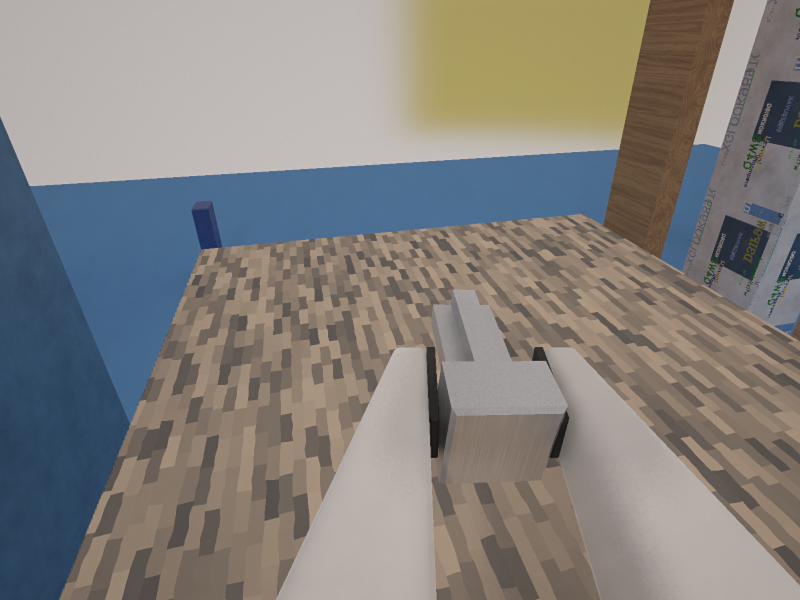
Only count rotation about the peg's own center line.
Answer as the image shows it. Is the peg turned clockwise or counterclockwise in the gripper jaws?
Clockwise
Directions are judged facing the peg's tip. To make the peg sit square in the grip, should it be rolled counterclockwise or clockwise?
Clockwise
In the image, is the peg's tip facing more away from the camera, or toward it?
Away
